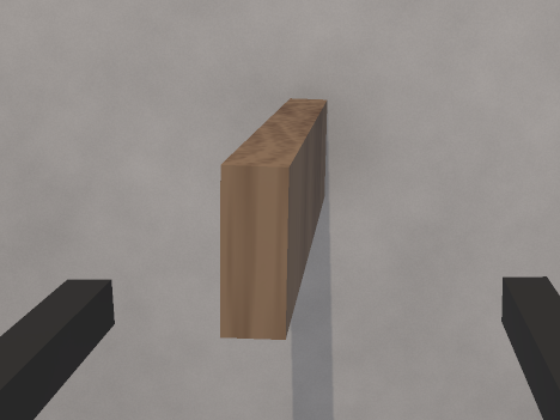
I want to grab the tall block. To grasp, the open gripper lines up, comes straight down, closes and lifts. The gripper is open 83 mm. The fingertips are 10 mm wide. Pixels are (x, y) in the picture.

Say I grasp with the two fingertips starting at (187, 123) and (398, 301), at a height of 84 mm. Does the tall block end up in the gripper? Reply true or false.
true
